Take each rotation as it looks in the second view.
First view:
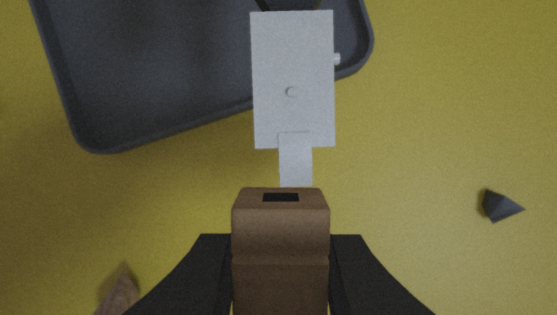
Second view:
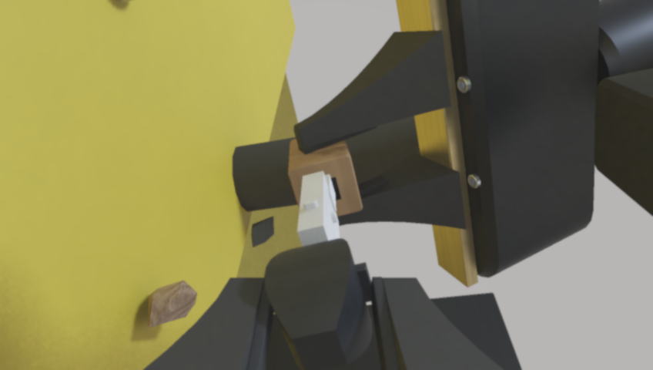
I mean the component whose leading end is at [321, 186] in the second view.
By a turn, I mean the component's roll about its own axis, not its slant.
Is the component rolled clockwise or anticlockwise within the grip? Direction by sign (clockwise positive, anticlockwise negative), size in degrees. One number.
-15

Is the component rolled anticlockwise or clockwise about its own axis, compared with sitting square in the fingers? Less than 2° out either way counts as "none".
anticlockwise

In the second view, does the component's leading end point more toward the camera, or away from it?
away
